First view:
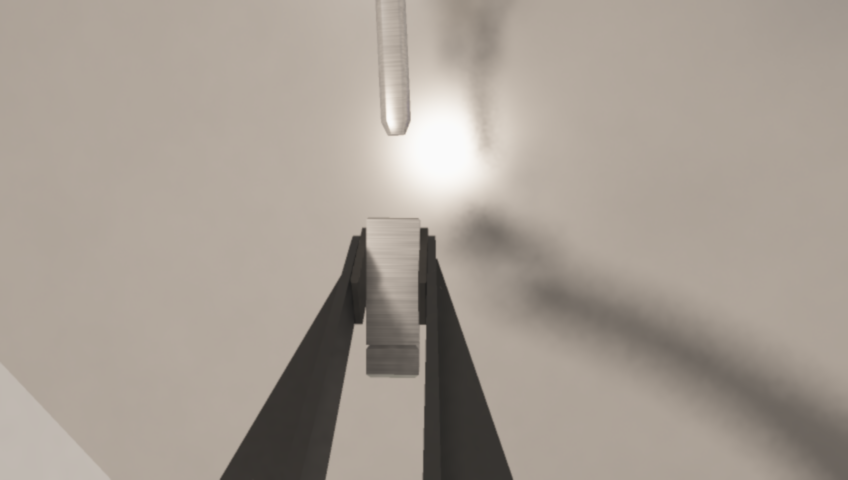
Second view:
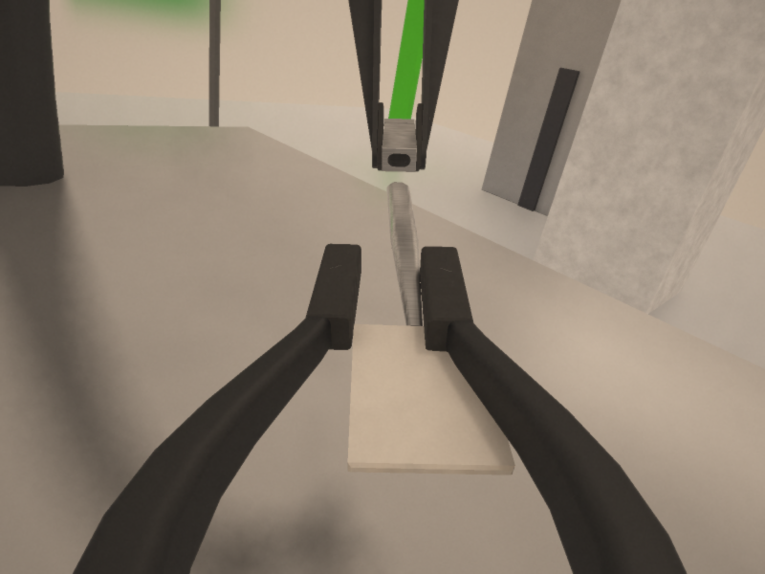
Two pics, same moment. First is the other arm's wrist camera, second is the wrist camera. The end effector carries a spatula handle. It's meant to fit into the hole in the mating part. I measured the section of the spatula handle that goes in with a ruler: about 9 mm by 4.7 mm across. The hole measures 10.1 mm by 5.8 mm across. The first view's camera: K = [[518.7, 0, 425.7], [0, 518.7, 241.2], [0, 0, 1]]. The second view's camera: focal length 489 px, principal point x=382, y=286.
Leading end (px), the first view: x=396, y=134
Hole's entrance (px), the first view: x=394, y=218
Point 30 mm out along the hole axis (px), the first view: x=394, y=115
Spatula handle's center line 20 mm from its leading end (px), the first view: x=393, y=66
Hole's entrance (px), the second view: x=399, y=160
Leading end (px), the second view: x=397, y=185
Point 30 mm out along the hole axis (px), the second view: x=399, y=187
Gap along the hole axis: 24.6 mm
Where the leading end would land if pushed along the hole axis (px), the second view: x=397, y=163
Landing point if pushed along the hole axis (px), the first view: x=396, y=218
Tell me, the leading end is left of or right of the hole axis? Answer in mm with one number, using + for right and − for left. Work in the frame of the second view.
-0.5
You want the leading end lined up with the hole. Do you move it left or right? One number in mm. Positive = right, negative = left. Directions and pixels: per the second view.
0.5
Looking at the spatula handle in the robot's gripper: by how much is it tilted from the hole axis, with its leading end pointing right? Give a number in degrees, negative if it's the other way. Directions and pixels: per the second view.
-2.8
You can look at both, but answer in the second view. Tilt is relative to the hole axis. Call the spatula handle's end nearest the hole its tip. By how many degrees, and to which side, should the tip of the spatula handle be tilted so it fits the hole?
2.8° to the right
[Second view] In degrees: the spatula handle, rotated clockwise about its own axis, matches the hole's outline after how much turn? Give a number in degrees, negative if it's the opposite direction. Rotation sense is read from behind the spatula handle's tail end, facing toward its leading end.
-2.7
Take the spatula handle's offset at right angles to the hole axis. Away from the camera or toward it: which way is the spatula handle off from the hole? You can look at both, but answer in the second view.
away
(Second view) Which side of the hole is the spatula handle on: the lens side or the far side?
the far side
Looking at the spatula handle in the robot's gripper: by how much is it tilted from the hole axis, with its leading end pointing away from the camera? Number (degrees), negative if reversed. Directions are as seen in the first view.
0.0
